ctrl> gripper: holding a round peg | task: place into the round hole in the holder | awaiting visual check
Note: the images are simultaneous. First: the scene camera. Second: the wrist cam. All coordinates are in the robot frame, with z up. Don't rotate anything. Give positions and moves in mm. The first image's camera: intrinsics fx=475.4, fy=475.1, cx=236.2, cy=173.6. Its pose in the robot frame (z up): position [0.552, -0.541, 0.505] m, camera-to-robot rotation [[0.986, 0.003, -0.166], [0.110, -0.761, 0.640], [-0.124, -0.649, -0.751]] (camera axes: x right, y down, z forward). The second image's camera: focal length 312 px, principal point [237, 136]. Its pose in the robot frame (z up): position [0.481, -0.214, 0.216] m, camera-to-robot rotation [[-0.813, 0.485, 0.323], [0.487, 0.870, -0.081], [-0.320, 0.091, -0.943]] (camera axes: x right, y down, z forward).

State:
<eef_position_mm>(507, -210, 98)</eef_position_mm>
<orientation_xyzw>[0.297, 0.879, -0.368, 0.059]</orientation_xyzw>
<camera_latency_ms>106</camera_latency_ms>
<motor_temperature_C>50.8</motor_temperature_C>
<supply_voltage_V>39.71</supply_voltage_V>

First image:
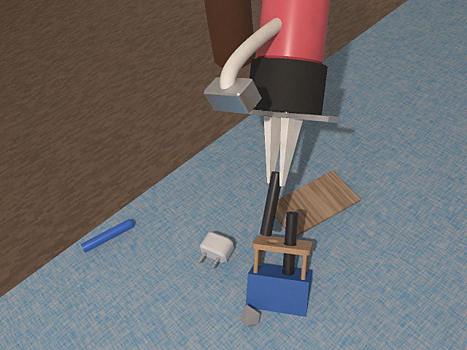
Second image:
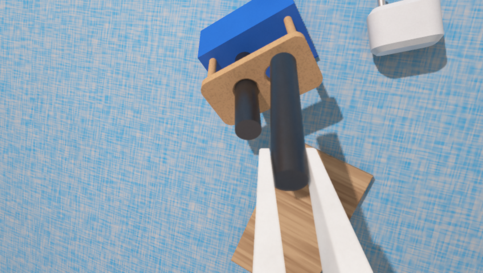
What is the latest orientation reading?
[0.297, 0.879, -0.368, 0.059]
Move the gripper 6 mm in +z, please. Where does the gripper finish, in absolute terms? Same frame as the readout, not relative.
(507, -210, 104)
